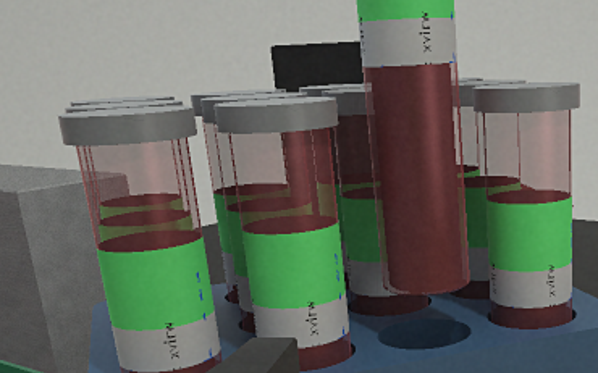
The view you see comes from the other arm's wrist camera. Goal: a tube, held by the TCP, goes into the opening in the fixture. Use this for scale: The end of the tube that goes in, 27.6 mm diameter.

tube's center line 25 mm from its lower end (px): (420, 207)

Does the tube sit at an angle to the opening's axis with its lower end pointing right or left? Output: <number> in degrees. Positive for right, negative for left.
0

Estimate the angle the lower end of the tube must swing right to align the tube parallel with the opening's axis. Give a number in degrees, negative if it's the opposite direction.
0
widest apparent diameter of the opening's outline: 94 px
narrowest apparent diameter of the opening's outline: 30 px
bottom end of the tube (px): (426, 285)
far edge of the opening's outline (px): (423, 319)

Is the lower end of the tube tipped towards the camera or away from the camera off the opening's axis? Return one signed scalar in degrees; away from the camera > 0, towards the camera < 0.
0
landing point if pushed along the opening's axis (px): (429, 331)
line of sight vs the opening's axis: 71 degrees
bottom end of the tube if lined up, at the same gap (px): (421, 286)
